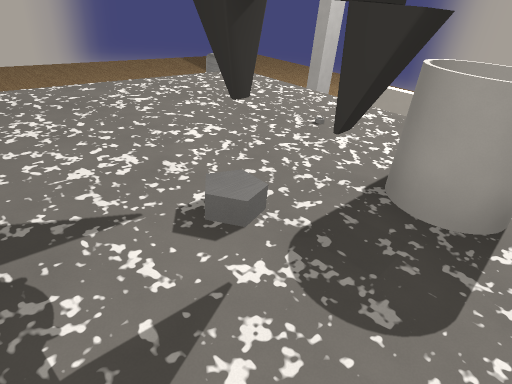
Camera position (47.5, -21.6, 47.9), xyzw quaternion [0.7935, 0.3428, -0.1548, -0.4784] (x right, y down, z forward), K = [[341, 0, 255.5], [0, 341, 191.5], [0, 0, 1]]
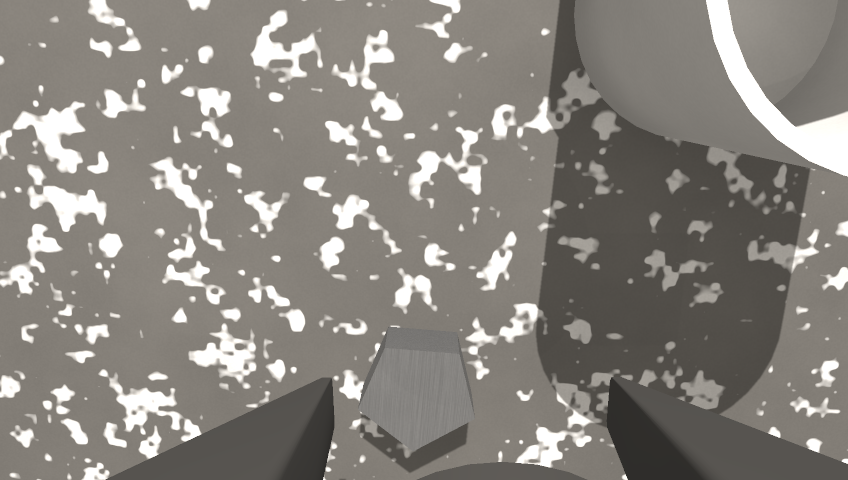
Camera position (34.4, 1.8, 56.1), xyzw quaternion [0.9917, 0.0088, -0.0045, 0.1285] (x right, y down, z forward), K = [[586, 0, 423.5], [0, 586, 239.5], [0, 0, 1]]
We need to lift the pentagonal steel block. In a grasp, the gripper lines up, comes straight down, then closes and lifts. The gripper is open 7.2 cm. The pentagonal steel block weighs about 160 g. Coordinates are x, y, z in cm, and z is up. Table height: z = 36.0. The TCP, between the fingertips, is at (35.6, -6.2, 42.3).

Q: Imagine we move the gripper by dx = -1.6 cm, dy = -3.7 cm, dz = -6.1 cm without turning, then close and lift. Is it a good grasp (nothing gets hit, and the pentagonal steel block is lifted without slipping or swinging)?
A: Yes

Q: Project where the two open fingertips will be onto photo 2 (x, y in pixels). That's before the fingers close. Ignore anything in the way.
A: (319, 403) and (509, 403)

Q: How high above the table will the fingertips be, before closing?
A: 0.2 cm

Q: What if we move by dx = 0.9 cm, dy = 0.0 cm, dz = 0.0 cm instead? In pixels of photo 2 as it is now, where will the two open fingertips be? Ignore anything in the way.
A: (368, 402) and (643, 401)

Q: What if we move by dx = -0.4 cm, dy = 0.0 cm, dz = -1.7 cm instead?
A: (330, 371) and (578, 370)
